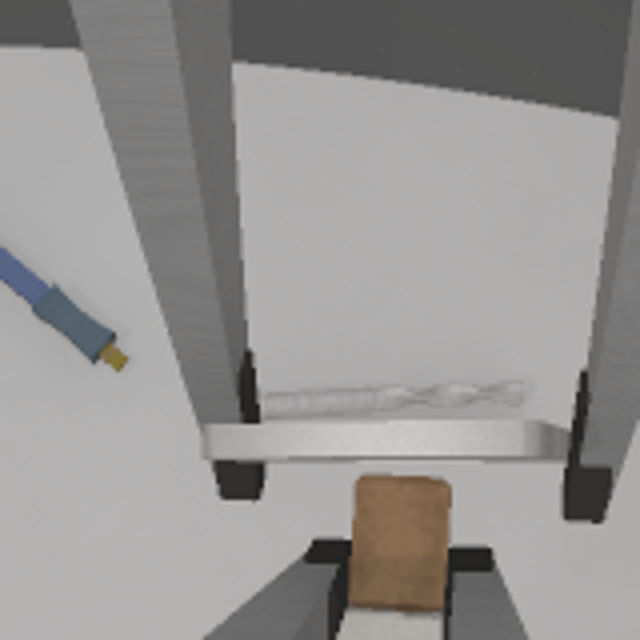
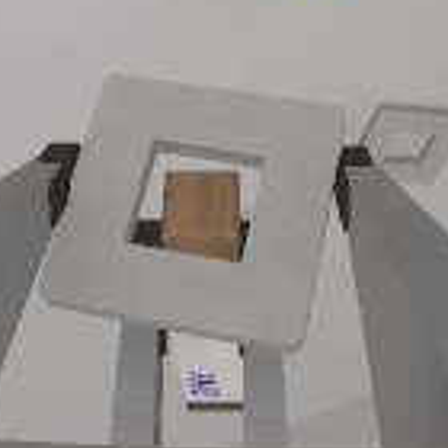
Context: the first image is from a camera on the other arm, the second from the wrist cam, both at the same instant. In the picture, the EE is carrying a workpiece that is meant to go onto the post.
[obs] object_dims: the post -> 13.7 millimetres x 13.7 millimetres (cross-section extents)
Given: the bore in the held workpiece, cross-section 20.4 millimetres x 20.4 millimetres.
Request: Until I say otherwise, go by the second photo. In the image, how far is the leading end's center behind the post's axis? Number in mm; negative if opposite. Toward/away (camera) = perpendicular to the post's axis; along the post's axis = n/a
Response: -3.2
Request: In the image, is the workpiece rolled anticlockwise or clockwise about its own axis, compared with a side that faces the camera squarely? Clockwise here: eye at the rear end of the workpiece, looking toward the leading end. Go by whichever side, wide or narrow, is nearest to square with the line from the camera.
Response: clockwise
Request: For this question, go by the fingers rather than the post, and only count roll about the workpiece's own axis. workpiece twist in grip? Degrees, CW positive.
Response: +11°
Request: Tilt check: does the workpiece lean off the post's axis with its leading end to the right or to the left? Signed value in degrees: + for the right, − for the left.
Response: 3
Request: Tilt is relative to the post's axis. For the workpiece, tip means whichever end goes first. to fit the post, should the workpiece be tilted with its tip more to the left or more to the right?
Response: left
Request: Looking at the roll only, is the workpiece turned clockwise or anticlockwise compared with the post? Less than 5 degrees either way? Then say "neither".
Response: clockwise
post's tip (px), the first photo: [405, 477]
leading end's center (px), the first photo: [405, 460]
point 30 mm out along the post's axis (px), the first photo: [417, 277]
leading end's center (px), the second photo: [198, 210]
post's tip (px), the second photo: [200, 200]
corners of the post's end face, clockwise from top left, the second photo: [170, 173], [232, 173], [231, 229], [167, 228]
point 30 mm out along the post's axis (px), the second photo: [190, 105]
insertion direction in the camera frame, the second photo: [-0.01, 0.52, 0.85]
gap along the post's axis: 2.3 mm
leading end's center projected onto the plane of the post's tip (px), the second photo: [199, 216]
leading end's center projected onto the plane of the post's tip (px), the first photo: [404, 476]
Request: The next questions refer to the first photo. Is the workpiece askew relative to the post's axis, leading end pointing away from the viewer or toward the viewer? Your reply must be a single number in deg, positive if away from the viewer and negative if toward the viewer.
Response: 3
